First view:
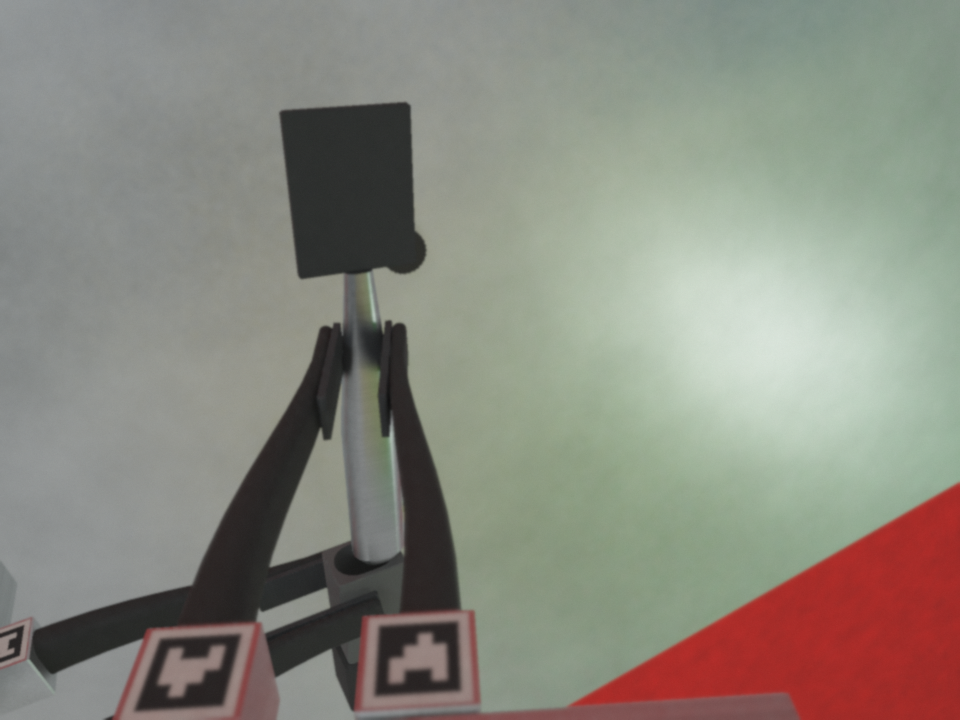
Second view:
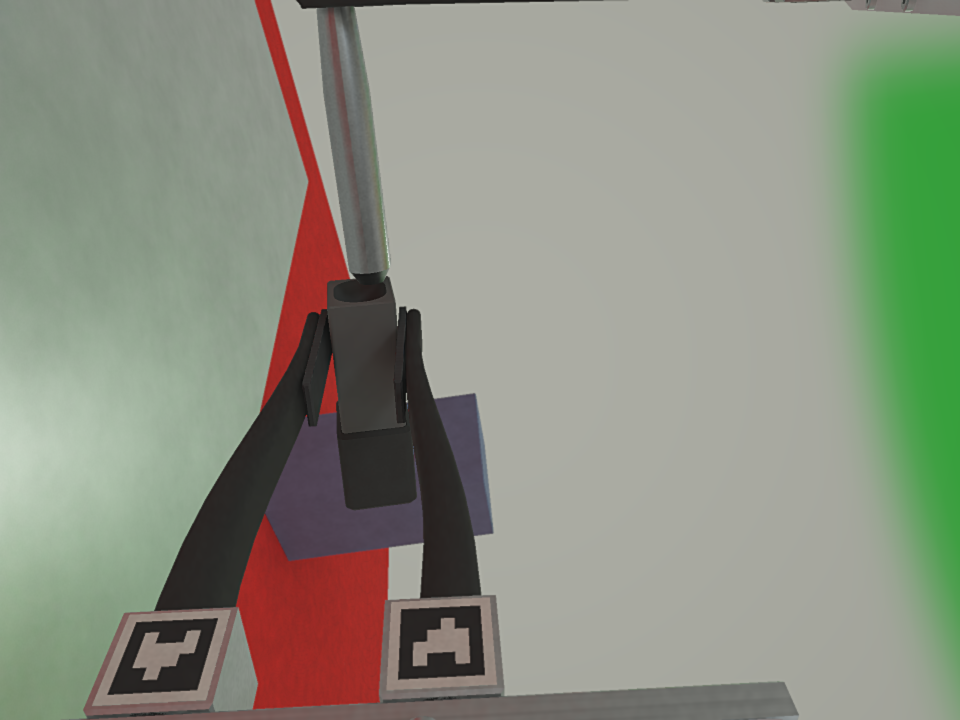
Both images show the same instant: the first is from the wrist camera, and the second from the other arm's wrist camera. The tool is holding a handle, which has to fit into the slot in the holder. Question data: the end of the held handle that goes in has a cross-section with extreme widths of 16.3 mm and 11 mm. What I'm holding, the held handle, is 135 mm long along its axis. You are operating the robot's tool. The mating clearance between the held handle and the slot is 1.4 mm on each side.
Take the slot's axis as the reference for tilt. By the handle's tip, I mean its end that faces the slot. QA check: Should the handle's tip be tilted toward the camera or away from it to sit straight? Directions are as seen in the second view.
The tip should be tilted 2° away from the camera.
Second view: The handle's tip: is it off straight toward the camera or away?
Toward, by 2°.
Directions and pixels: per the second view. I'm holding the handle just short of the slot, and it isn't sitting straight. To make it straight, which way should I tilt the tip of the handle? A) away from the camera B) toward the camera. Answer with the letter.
A
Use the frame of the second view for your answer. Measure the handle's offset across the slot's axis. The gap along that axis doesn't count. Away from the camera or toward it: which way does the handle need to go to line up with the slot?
toward
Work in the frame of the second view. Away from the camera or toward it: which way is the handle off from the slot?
away
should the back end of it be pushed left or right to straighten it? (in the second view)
right
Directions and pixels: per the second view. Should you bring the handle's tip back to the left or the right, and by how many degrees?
The left, 2°
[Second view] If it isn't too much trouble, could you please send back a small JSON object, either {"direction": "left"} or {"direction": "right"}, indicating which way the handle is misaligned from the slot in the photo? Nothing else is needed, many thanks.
{"direction": "right"}
